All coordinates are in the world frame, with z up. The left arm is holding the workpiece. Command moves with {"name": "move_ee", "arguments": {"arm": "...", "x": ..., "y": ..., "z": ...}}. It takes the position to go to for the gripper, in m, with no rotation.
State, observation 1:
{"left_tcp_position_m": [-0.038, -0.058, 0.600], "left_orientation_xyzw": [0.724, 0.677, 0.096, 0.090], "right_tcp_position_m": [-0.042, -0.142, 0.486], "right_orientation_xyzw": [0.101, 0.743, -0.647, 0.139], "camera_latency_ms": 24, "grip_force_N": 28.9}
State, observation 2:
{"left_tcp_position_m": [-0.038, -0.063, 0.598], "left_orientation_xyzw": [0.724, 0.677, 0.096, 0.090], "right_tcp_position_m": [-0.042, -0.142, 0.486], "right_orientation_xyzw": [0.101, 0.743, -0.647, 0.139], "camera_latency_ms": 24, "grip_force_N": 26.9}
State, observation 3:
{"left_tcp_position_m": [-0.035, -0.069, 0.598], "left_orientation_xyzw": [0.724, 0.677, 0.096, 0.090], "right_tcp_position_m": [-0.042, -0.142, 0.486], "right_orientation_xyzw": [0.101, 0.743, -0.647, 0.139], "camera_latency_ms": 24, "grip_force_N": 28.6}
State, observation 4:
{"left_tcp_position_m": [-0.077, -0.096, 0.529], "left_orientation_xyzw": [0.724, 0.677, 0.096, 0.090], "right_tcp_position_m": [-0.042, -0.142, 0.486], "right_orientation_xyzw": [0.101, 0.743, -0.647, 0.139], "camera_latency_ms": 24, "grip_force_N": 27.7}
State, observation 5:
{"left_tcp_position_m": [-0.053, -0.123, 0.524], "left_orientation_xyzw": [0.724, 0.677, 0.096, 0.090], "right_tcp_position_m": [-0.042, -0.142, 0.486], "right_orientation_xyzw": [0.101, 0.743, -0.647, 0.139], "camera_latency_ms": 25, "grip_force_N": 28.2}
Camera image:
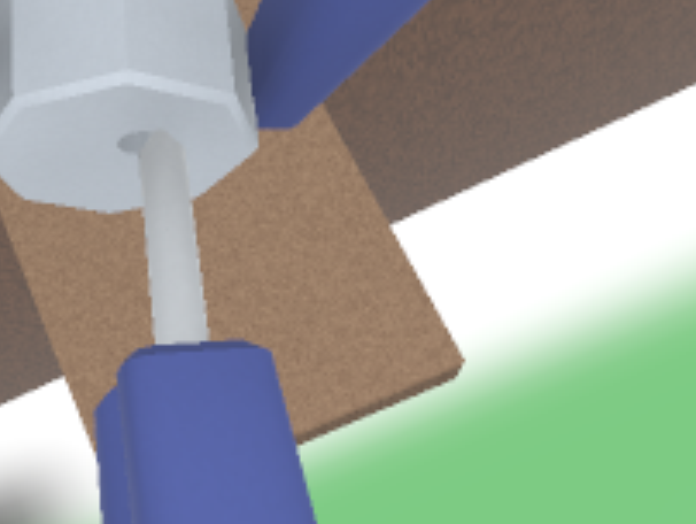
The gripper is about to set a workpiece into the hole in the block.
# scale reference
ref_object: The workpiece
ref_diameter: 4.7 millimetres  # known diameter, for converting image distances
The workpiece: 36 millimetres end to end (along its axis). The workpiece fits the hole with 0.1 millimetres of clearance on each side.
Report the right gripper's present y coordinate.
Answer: -0.142 m

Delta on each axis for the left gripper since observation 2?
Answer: [-0.015, -0.060, -0.074]
